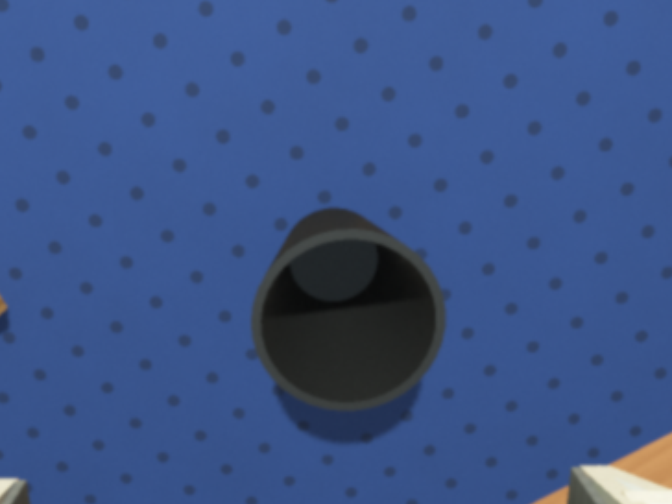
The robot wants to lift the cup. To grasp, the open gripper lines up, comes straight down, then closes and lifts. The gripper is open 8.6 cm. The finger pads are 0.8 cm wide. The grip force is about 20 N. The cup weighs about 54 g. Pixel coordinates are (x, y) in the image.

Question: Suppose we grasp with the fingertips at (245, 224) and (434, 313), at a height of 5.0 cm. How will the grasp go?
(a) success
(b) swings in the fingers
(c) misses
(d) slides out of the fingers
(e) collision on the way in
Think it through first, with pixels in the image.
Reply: Way in: clear.
The fingers overlap it by 3.6 cm from their tips.
Width at the pads: 6.6 cm
Once gripped, the pads press on it head-on.
Weight: about 54 g
Center of mass: (339, 284), 0.8 cm horizontally from the middle of where it's gripped
The pads can hold that.
Answer: a
